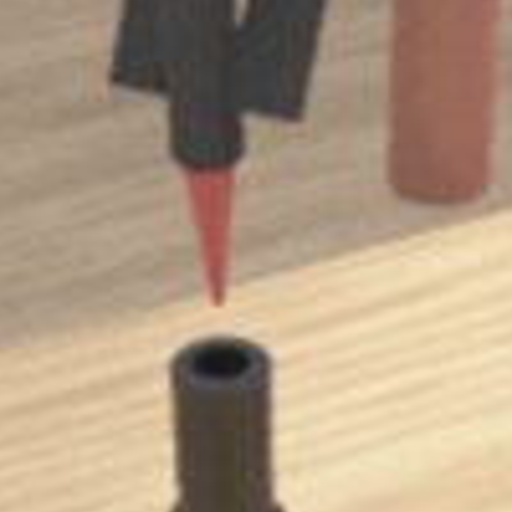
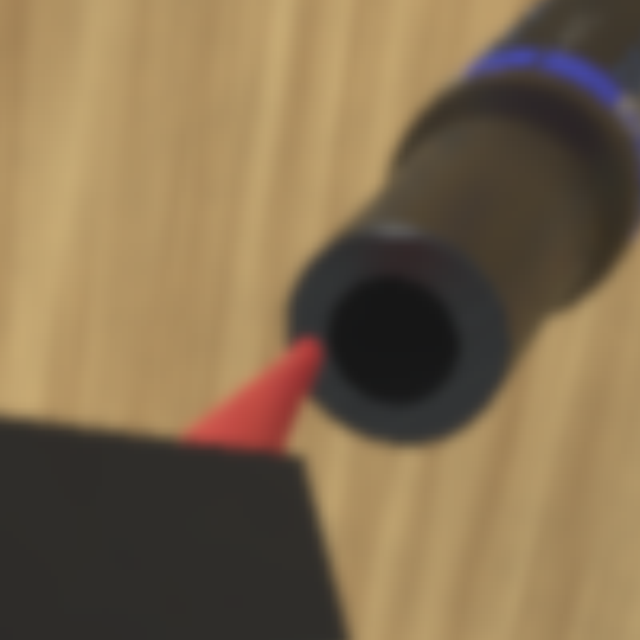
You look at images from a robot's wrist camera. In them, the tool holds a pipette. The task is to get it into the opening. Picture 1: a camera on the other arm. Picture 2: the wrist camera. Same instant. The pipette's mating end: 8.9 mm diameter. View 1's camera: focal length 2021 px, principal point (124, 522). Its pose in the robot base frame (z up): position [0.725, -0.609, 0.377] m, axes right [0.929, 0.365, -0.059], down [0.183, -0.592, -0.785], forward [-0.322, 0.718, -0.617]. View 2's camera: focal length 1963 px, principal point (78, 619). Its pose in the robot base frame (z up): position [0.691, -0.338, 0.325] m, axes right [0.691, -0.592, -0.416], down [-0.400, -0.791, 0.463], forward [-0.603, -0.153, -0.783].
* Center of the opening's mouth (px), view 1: (220, 362)
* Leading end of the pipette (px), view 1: (218, 304)
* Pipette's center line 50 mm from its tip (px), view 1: (198, 15)
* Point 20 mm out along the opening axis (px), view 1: (217, 254)
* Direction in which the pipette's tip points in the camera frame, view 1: [0.09, 0.75, 0.65]
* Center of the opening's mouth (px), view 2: (392, 341)
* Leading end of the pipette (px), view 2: (309, 352)
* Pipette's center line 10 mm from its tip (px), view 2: (262, 415)
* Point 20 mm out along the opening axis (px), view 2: (300, 452)
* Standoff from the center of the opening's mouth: 8.5 mm
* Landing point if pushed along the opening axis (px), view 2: (347, 309)
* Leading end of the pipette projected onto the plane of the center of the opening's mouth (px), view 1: (219, 349)
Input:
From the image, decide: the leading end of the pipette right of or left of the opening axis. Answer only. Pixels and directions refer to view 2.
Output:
Left
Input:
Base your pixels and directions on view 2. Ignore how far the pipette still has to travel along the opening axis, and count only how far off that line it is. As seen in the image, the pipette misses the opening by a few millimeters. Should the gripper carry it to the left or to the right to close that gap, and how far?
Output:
To the right, 3.5 mm
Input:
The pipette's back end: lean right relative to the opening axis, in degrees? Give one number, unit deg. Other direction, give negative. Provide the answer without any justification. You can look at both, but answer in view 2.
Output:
+2
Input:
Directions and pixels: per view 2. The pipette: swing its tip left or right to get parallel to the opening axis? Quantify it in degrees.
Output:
Right, 2 deg
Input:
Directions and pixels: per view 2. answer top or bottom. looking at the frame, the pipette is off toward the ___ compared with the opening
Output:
top
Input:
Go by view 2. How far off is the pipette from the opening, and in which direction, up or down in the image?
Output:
1.8 mm up
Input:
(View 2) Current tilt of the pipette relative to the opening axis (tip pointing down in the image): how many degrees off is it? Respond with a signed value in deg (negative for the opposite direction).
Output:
-3
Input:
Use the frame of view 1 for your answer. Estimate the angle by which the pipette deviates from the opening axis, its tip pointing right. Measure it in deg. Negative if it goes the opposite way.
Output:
+1
